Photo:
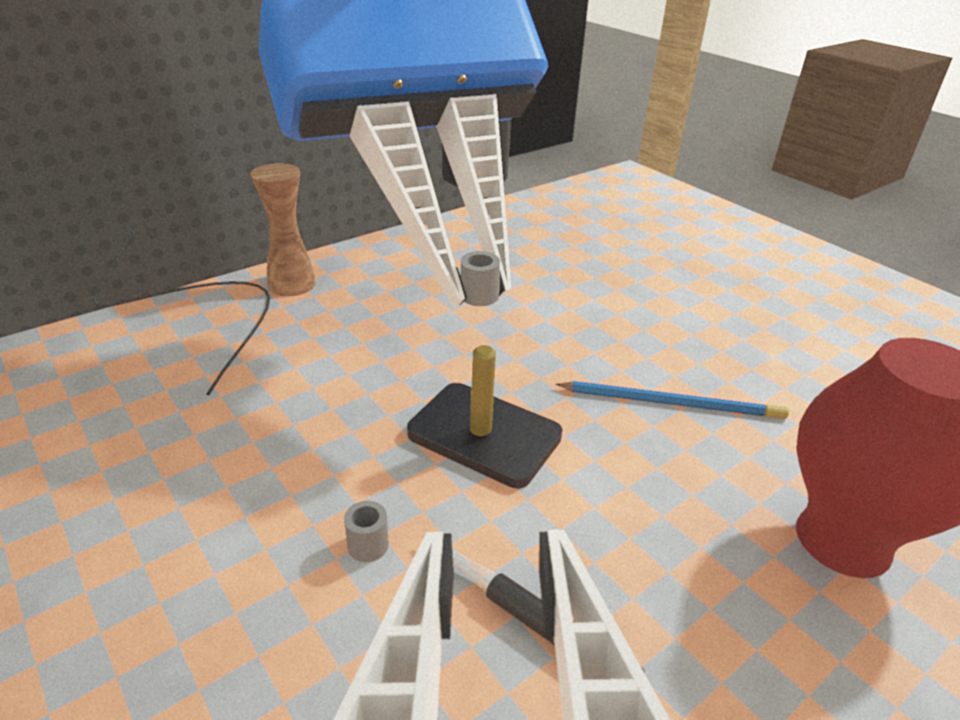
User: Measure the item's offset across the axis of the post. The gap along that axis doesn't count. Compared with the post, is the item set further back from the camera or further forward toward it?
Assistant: Further back
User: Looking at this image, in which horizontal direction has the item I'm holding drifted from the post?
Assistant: To the left.
